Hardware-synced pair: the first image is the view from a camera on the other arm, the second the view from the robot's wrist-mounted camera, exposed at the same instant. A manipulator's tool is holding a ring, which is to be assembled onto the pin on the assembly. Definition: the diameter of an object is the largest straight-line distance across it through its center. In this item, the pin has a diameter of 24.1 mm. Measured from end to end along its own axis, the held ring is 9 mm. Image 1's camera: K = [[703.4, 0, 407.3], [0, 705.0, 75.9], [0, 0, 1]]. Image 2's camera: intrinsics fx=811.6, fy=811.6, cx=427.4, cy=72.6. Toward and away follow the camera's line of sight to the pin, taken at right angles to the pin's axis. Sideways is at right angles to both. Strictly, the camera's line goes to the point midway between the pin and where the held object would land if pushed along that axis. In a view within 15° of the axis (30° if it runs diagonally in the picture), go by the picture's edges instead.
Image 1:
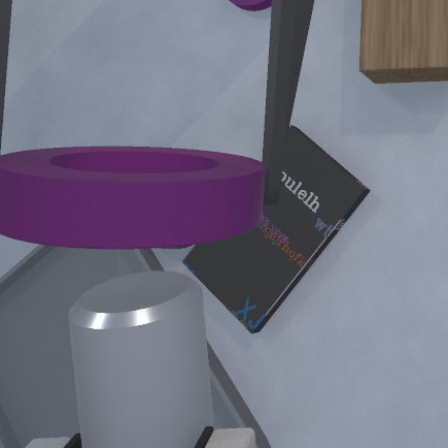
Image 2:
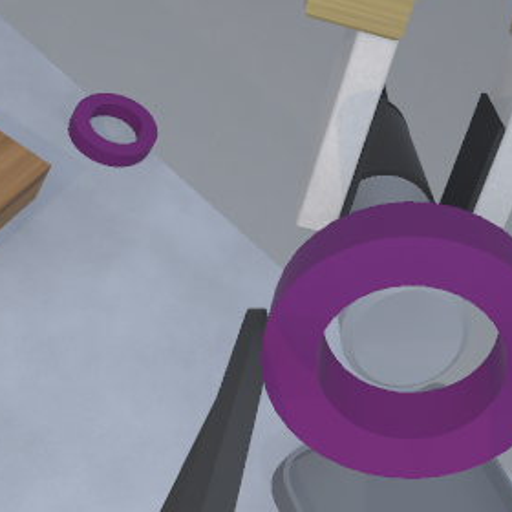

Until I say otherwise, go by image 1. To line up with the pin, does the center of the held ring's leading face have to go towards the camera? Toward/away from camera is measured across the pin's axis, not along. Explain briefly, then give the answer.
Image 1: leading end at [133, 217], pin at [136, 290]
Image 2: leading end at [411, 322], pin at [407, 338]
Let g be the gap along the axis, d the offset away from image 1's camera, and s the offset to the right in image 1
s ≈ 0.6 mm
In image 1 it looks 11.8 mm out along the axis: 0.94 g + 0.34 d = 11.8
In image 2 it looks -2.2 mm out along the axis: 0.6 g + 0.8 d - 0.08 s = -2.2
Solving: g = 18.6 mm, d = -16.6 mm
Answer: no

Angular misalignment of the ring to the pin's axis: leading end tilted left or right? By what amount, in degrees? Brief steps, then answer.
Leading end at [133, 217]
10 mm back along its center line: [137, 158]
If it were straight, that would be at [127, 159]
The difference has a component of 9.5 px right
At about 6.43 px/mm, that's 9.5 / 6.43 = 1.5 mm
Its tail end leans asin(1.5 / 10) = 9° that way, so its leading end points left
Answer: 9° left

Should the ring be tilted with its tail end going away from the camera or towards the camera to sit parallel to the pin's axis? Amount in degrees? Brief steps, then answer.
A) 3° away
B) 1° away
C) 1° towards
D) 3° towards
If it were straight, the ring would be seen about 75° from end-on
It's seen about 78° from end-on
Its tail end leans 78 - 75 = 3° away from the camera, so its leading end points towards the camera
Answer: D

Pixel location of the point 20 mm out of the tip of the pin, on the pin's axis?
[126, 188]

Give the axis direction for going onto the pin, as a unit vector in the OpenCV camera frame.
[0.05, 0.99, 0.10]

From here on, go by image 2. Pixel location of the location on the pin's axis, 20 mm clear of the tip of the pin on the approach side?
[425, 416]

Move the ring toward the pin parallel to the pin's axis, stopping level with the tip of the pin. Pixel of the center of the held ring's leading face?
[396, 259]

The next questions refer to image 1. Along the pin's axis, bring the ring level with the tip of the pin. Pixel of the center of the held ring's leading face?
[143, 323]
